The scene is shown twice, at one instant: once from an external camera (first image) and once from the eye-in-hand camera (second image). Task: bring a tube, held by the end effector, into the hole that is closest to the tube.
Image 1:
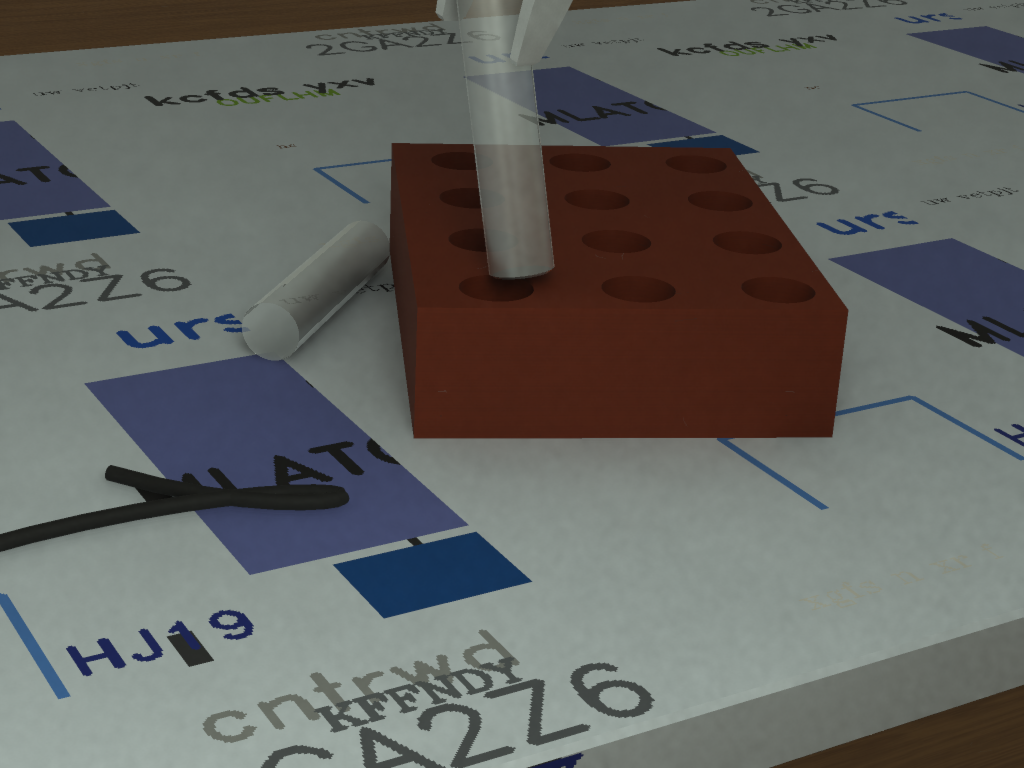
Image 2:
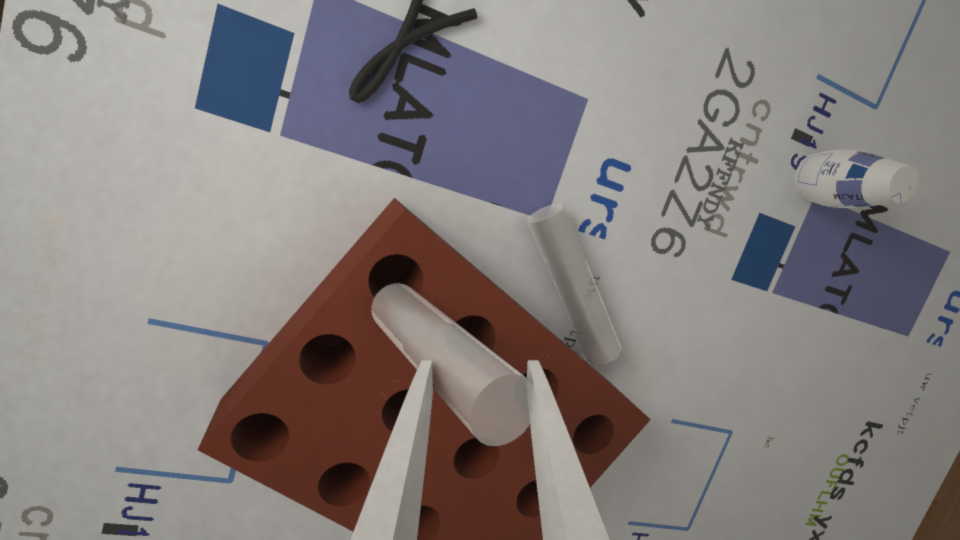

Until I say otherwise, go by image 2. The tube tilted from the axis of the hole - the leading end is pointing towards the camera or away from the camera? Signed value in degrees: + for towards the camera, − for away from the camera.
4

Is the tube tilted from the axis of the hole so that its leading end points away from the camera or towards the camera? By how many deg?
4 degrees towards

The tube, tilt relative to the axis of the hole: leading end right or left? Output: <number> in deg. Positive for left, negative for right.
12

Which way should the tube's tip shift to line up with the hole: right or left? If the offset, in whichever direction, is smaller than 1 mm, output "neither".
right

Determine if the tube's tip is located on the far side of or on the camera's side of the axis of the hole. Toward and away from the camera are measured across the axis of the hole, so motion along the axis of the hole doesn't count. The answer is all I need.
far side

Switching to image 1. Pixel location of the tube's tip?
(522, 272)

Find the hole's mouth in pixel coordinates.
(496, 287)

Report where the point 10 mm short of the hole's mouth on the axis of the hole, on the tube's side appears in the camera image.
(497, 261)

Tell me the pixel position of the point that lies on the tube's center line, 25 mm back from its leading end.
(514, 204)

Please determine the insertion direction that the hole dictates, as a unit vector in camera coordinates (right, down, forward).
[-0.05, 0.92, 0.40]

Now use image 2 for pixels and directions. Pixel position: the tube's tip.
(394, 306)

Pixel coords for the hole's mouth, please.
(396, 280)

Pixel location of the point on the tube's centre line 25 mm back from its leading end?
(412, 323)

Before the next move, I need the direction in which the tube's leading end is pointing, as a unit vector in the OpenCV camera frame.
[-0.46, -0.24, 0.86]

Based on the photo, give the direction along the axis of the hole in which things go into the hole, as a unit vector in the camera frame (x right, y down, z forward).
[-0.26, -0.25, 0.93]

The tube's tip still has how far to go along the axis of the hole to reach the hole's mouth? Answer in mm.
3.4 mm

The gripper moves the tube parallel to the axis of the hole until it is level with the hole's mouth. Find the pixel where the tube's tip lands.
(394, 304)

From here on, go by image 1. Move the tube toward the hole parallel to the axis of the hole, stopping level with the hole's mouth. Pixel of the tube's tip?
(521, 281)

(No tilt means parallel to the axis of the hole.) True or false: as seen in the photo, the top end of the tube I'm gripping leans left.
True

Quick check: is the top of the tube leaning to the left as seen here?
Yes.
